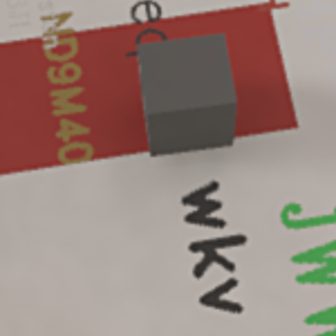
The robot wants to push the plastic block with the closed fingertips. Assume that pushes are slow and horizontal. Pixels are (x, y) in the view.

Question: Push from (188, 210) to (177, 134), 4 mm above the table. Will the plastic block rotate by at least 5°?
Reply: Yes
